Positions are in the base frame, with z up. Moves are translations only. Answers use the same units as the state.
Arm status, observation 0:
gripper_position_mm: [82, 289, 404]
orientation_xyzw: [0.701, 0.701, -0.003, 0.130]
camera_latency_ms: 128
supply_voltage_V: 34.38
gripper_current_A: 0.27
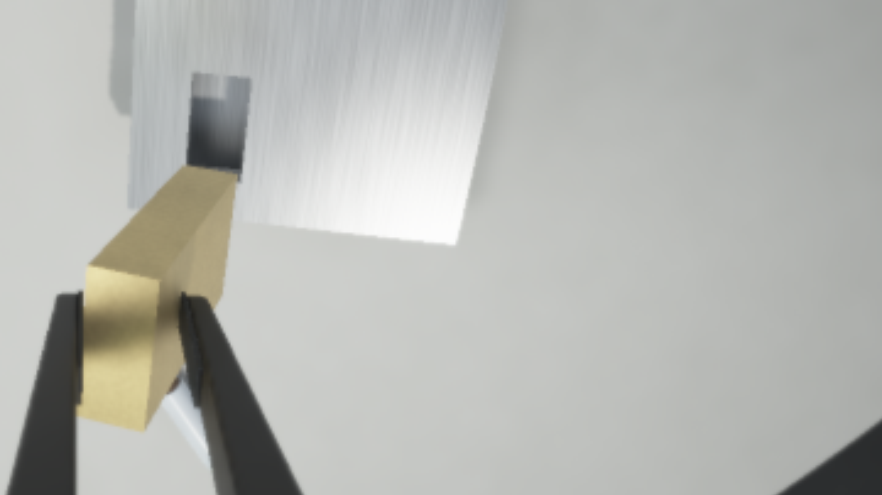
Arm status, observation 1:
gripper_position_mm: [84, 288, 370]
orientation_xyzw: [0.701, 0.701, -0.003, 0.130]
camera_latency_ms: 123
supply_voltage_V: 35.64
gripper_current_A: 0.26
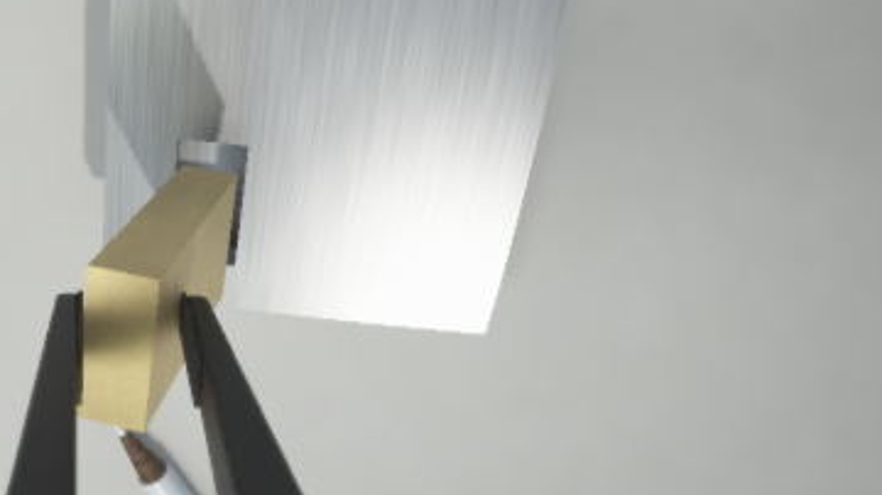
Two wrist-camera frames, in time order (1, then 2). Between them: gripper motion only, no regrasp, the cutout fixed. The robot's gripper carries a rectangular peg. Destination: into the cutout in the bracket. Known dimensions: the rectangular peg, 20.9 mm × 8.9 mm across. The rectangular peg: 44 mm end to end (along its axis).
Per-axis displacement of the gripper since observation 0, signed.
[2, -1, -34]
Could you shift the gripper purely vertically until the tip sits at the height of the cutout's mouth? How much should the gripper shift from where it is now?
[0, 0, -10]
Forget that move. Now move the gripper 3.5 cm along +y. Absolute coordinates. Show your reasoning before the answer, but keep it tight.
Now at [84, 288, 370]
Move by [0, 35, 0]
x: 84 + 0 = 84
y: 288 + 35 = 323
z: 370 + 0 = 370
So: [84, 323, 370]
